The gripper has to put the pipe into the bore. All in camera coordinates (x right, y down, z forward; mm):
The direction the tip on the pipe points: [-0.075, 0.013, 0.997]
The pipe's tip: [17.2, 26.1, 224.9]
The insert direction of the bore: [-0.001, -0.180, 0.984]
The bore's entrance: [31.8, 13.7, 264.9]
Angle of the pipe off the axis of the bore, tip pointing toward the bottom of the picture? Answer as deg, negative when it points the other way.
11

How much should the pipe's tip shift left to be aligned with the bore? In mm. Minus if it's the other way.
-15

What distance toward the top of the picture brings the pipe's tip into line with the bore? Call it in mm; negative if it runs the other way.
5

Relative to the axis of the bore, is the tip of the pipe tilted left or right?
left
